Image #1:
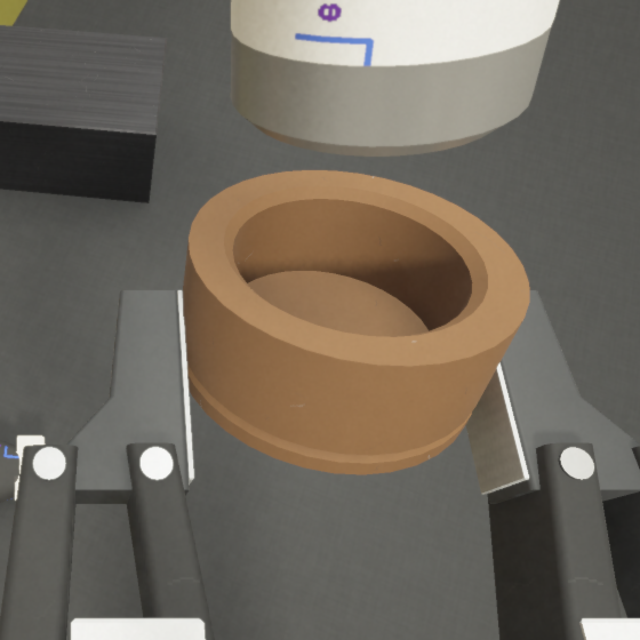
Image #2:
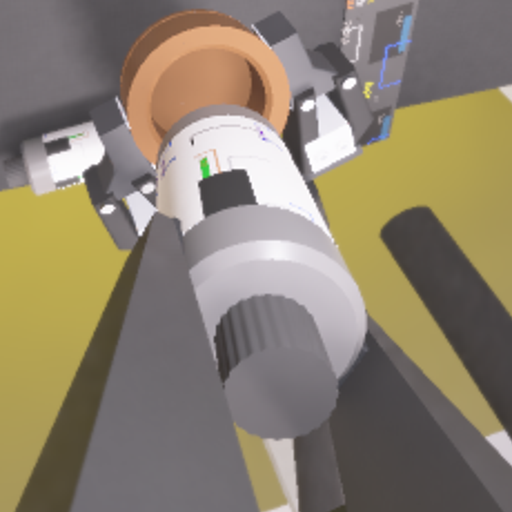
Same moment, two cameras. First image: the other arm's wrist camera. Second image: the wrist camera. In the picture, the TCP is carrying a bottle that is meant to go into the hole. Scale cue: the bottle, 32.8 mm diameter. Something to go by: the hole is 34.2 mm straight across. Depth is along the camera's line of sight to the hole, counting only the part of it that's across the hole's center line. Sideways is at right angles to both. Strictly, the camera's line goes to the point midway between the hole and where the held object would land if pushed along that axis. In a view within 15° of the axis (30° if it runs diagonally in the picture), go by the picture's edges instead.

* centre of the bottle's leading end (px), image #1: x=369, y=104
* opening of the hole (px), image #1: x=351, y=251
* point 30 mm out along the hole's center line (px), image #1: x=413, y=46
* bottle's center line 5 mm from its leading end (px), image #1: x=375, y=62
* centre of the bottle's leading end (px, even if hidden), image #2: x=220, y=161
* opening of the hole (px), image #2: x=209, y=106
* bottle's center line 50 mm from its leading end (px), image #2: x=249, y=274
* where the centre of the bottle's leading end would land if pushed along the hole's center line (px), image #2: x=200, y=125
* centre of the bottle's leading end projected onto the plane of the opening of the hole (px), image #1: x=324, y=267
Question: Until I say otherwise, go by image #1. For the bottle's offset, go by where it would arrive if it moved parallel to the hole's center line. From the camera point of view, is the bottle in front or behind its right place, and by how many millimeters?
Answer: In front, 5.6 mm
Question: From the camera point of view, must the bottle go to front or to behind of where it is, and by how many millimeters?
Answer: To behind, 5.6 mm
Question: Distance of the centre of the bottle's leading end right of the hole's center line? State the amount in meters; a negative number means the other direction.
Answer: -0.0029
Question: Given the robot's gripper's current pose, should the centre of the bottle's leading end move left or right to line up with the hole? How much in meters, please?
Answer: right, 0.0029 m
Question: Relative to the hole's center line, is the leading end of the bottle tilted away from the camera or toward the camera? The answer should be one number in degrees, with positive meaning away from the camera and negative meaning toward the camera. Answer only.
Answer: -2
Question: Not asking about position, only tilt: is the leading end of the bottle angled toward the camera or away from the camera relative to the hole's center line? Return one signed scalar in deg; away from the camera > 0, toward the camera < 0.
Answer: -2
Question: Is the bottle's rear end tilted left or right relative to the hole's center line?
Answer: left
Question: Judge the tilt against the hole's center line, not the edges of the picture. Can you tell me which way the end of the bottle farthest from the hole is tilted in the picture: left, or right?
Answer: Left
